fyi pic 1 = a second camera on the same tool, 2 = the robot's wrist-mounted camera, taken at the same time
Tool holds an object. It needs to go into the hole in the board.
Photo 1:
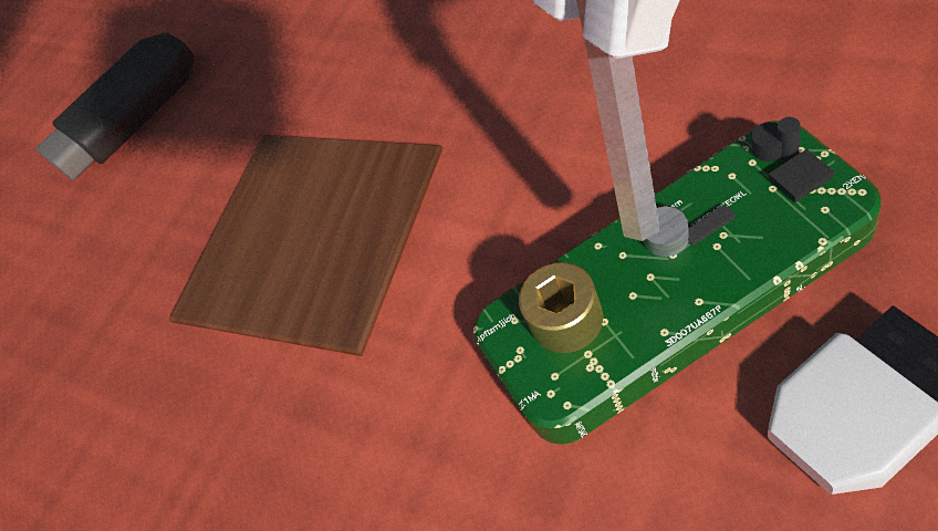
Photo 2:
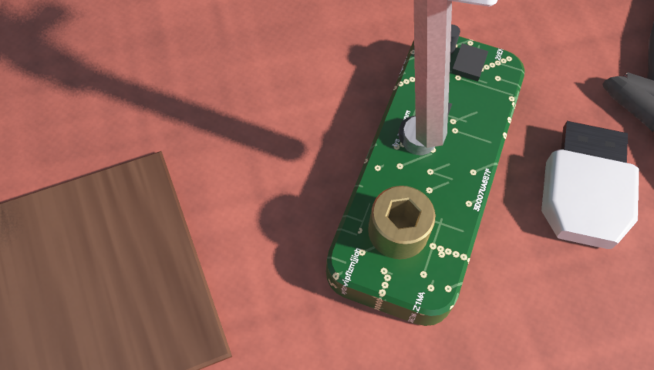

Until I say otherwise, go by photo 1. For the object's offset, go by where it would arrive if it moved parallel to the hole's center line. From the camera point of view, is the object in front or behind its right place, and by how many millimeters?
Behind, 5.4 mm
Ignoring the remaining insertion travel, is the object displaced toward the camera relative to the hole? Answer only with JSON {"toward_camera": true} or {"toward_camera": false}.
{"toward_camera": false}
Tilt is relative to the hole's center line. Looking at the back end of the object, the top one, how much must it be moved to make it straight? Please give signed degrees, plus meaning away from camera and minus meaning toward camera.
-13°
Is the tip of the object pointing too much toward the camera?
Yes
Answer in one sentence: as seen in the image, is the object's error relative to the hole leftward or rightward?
Its error is rightward.
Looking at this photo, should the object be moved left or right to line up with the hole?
It should be moved left.
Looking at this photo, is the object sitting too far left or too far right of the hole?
It's sitting too far right.
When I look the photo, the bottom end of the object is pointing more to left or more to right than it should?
left
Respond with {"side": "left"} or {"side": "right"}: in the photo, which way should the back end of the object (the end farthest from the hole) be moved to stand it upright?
{"side": "left"}
